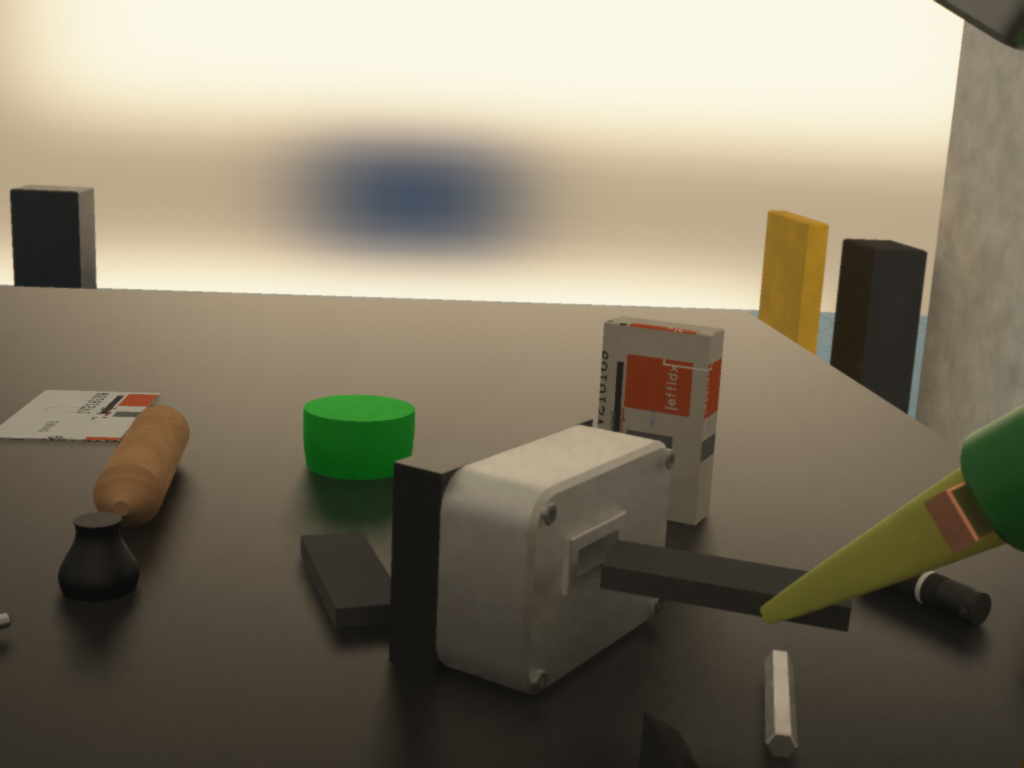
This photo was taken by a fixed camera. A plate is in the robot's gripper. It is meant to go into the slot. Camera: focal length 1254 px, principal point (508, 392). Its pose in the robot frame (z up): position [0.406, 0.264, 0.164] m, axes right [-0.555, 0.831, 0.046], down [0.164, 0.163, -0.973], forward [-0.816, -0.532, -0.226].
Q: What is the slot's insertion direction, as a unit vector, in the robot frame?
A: [0.00, -1.00, 0.00]

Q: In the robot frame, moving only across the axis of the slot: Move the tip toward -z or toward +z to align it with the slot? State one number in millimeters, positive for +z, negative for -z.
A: +2.1

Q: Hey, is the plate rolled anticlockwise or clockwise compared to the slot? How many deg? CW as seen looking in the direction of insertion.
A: 0 degrees

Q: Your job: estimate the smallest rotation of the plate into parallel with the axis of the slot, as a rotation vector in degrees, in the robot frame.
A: [2, 0, -18]

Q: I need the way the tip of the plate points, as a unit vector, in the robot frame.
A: [0.30, -0.95, 0.03]

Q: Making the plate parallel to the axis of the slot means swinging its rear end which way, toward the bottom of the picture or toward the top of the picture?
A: Down

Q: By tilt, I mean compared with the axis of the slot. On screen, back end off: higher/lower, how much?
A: Higher, 5°

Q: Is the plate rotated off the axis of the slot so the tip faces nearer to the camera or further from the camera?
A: Nearer

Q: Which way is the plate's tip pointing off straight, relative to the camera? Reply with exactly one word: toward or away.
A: toward

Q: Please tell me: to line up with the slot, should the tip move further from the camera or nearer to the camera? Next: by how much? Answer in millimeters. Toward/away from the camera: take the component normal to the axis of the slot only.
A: Nearer, 0.7 mm

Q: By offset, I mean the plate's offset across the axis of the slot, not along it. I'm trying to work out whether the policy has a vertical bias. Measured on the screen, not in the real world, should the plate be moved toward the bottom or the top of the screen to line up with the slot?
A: Top
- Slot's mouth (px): (598, 552)
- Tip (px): (608, 563)
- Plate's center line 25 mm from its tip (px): (704, 579)
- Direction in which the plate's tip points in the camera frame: [-0.96, -0.13, 0.25]
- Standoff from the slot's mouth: 3.2 mm
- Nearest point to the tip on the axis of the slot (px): (609, 555)
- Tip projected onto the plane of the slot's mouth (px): (597, 560)
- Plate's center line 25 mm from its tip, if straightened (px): (696, 586)
